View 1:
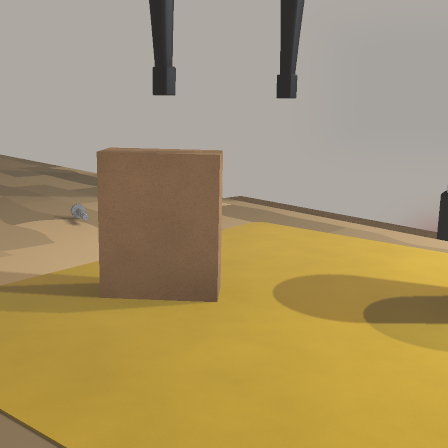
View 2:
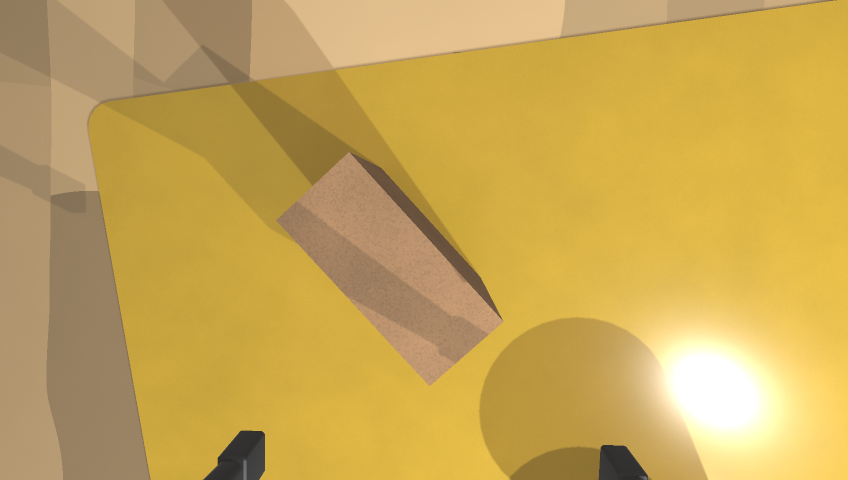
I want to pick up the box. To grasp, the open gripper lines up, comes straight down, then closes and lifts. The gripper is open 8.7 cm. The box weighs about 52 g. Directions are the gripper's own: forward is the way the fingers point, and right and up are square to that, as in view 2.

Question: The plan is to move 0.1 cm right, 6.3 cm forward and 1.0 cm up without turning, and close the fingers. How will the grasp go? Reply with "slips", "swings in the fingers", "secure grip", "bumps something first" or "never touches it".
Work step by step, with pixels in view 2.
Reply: Open fingertips: [321, 345] and [550, 354]
Their height above the table: 6.0 cm
Way in: clear.
The fingers overlap it by 3.0 cm from their tips.
They meet a corner or a slope.
That's too steep for friction to hold.
Answer: slips
